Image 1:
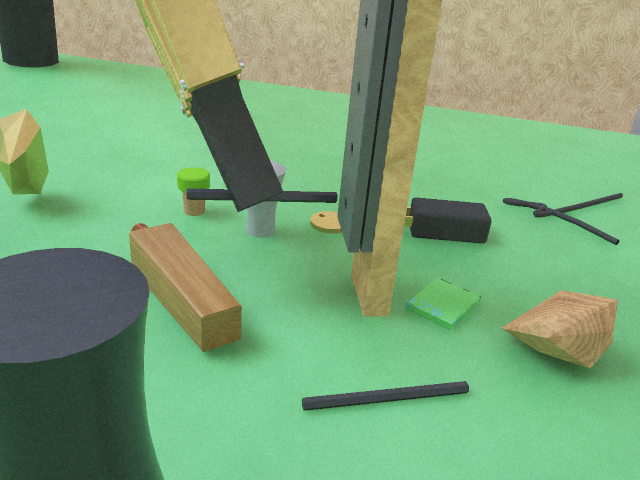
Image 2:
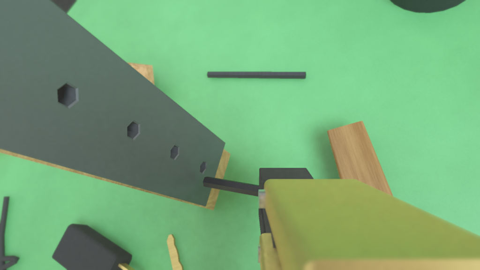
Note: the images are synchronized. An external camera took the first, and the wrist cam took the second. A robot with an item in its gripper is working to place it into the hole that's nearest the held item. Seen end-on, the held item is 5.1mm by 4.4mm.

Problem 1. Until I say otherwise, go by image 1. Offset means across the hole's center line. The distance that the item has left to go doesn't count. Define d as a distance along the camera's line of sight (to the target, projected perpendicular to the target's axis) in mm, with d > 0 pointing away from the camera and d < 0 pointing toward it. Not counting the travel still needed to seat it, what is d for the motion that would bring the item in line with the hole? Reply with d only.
-5
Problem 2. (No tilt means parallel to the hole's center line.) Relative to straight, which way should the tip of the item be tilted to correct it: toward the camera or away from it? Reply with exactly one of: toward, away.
toward
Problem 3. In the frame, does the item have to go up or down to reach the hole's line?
It has to go down in the frame.
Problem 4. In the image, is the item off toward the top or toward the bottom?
Top
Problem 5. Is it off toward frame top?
Yes
